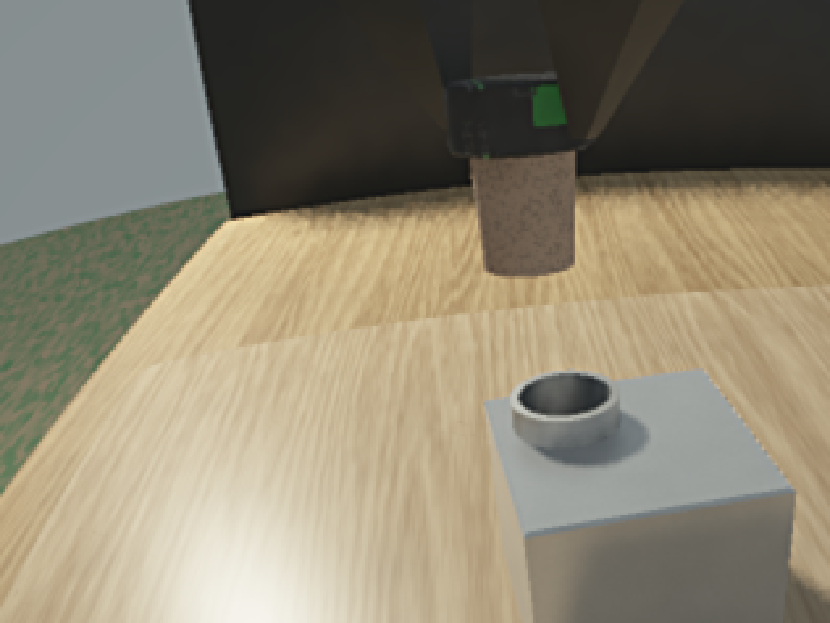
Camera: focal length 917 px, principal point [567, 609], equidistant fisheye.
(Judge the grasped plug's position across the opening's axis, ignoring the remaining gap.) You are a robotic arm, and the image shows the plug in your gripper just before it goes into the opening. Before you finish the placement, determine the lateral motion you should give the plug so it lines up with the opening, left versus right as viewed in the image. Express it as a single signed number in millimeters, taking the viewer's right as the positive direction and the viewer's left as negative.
+5.8 mm
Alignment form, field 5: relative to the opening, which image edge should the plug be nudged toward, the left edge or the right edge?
Right edge
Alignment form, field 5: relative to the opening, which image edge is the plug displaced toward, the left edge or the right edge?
Left edge
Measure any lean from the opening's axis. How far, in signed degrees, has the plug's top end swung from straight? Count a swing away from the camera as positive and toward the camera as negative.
+4°
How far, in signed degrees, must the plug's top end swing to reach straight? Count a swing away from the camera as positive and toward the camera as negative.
-4°
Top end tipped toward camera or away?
away
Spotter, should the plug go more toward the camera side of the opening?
No
